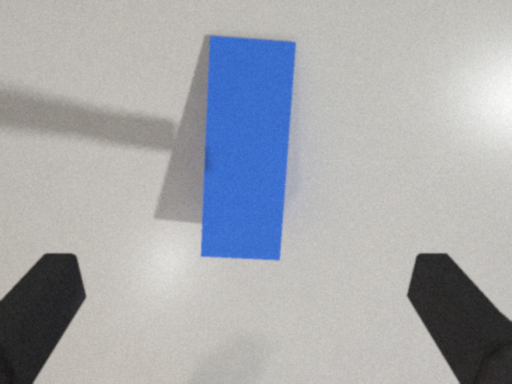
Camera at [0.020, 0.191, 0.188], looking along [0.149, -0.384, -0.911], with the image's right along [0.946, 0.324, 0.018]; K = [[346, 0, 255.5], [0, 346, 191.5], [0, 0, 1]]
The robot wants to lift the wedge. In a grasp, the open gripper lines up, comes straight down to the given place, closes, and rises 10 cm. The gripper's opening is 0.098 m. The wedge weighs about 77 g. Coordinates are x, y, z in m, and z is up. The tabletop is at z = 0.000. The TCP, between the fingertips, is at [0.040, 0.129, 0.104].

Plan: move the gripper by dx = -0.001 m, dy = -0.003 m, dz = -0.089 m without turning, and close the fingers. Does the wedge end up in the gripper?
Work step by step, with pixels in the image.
Open fingertips: [152, 174] and [335, 174]
Their height above the table: 0.015 m
Way in: clear.
The fingers overlap it by 0.010 m from their tips.
Width at the pads: 0.042 m
Once gripped, the pads press on it head-on.
Weight: about 77 g
Center of mass: [245, 175], 0.002 m horizontally from the middle of where it's gripped
The pads can hold that.
Answer: Yes
